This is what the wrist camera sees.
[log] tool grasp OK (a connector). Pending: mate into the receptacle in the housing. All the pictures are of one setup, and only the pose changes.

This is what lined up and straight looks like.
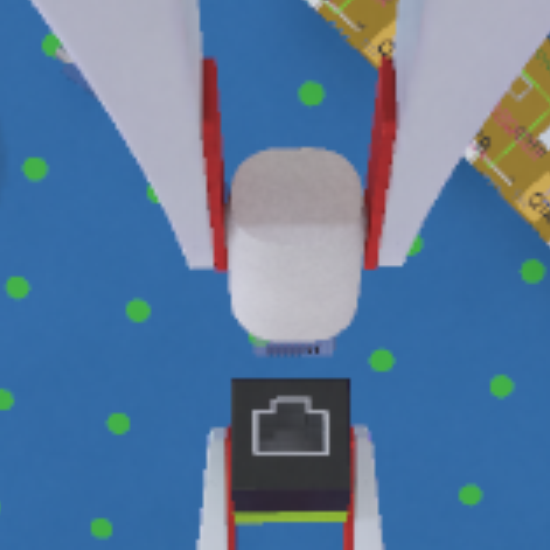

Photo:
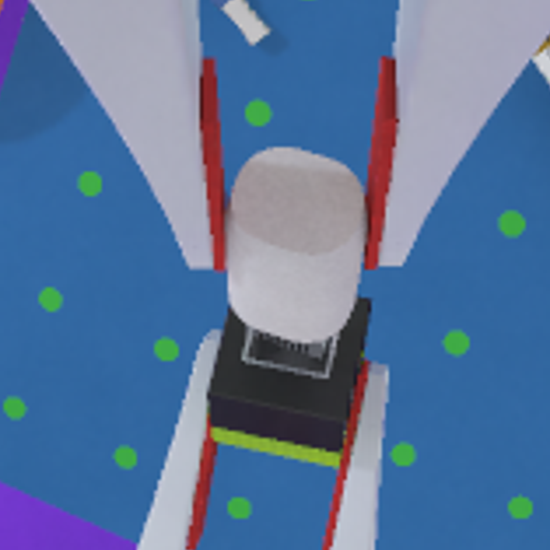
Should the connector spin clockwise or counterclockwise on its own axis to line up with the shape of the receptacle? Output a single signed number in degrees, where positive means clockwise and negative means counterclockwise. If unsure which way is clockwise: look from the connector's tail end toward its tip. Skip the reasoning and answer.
-6
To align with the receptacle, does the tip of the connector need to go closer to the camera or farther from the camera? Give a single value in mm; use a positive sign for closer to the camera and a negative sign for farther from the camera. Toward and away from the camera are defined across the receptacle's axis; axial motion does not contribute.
0.0
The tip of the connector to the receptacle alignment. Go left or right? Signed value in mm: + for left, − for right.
-0.1
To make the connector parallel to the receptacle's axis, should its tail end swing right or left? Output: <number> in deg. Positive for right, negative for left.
-1
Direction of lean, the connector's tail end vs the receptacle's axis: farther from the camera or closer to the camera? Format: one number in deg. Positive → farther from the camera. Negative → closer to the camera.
-2
